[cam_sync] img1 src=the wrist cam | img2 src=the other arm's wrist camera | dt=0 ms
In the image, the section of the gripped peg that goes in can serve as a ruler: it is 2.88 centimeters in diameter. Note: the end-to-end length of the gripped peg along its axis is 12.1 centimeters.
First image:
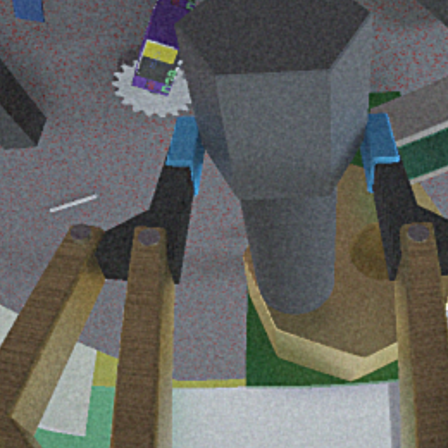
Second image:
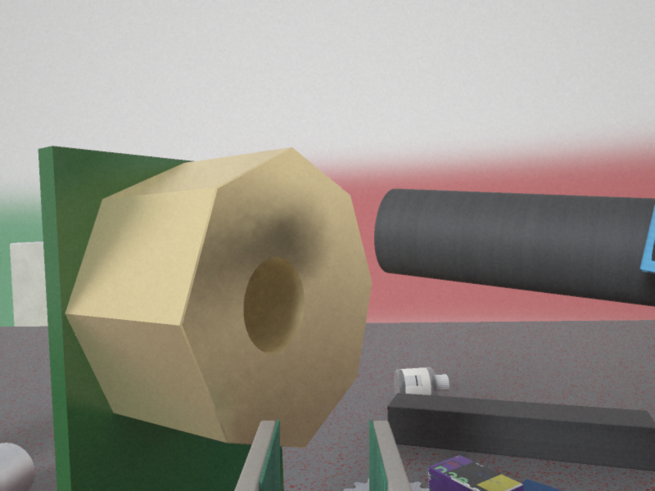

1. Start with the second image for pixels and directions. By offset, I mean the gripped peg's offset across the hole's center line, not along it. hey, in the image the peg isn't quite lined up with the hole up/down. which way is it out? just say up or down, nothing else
up
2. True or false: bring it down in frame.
True
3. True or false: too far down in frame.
False
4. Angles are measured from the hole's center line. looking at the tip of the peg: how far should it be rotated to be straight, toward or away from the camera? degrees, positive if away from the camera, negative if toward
+3°
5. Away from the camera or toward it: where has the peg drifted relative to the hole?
Away from it
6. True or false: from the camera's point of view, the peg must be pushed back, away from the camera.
False
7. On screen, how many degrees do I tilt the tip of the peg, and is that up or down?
6°, down
